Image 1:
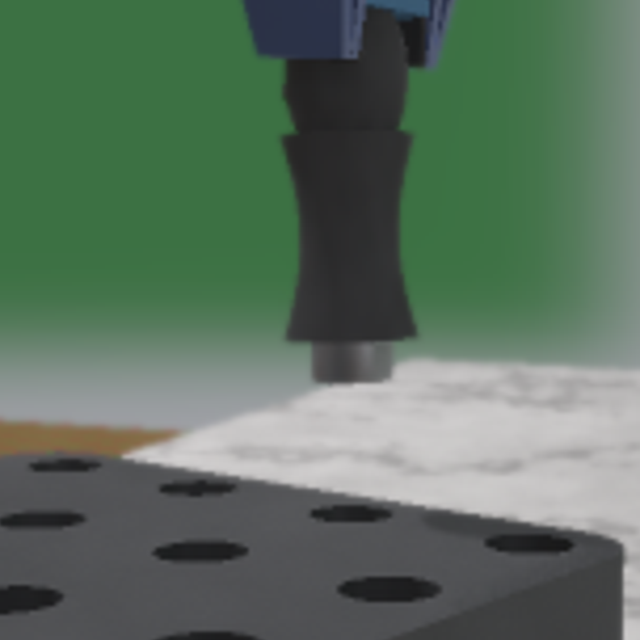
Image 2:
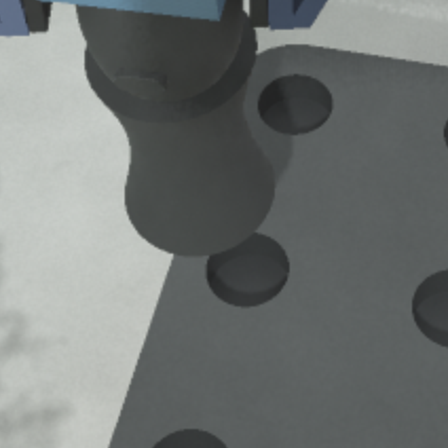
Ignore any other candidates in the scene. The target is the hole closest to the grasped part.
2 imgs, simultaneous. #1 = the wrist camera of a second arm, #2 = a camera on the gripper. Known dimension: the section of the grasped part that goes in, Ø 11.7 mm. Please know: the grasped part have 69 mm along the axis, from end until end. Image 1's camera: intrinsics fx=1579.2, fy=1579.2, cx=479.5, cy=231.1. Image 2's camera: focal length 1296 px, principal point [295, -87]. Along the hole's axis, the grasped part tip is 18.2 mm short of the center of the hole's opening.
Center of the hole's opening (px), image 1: [351, 513]
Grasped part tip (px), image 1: [352, 380]
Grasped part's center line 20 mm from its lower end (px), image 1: [349, 241]
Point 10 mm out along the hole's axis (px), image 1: [352, 443]
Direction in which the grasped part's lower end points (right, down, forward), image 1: [0.02, 1.00, -0.01]
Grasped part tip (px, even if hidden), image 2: [204, 211]
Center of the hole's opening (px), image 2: [247, 268]
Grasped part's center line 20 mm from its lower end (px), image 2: [186, 126]
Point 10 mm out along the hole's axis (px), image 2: [242, 230]
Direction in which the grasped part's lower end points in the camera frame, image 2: [0.06, 0.68, 0.73]
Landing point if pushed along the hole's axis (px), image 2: [216, 283]
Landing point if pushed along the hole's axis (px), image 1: [350, 507]
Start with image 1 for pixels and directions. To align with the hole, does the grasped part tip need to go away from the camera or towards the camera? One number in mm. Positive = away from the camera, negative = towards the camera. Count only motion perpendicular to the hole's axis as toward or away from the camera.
-4.9
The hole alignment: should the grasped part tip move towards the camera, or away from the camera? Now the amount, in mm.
4.9 mm towards
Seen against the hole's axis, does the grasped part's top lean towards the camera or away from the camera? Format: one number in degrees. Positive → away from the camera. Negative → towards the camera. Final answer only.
+2.0
